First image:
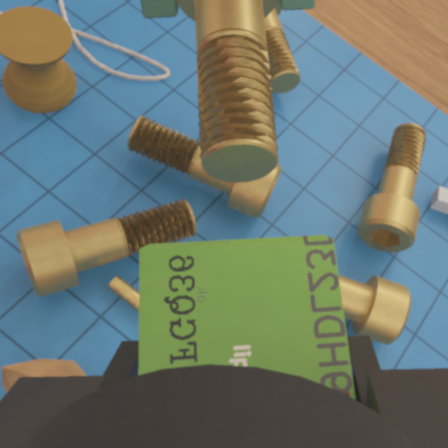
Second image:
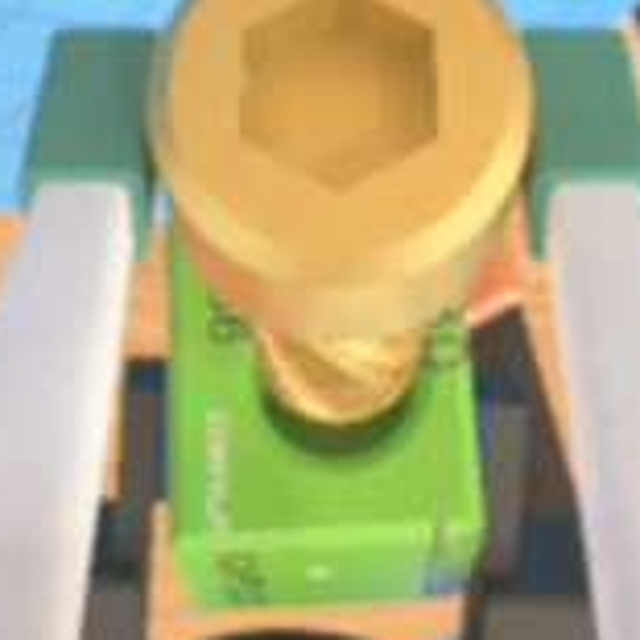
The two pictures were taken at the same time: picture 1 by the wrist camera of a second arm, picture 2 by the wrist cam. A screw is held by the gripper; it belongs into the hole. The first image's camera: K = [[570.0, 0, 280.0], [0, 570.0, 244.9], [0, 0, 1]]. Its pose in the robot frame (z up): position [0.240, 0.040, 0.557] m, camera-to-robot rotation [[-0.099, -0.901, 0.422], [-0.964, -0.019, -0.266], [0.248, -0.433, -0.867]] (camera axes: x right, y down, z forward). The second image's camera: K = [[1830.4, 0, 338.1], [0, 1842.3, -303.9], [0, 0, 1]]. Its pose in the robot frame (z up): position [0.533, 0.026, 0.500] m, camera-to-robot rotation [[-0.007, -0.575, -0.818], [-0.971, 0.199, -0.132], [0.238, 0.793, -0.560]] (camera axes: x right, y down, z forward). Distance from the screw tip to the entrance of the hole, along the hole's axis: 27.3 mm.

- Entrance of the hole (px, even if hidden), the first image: (247, 271)
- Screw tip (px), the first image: (240, 164)
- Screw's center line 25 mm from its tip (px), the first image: (234, 83)
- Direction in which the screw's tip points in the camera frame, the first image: [0.09, 0.92, -0.39]
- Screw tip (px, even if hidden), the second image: (337, 334)
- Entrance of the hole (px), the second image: (335, 365)
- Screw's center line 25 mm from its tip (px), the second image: (337, 271)
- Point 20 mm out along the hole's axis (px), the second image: (336, 325)
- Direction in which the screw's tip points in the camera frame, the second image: [0.00, 0.55, 0.84]
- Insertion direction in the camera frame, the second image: [0.00, 0.54, 0.84]
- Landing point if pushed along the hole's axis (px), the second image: (336, 388)
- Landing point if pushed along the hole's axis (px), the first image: (247, 266)
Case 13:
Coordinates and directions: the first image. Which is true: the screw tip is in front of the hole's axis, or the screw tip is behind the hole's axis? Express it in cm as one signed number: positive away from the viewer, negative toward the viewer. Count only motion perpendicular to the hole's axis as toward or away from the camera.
-0.3
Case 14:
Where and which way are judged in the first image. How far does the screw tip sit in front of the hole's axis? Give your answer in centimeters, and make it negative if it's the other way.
0.3
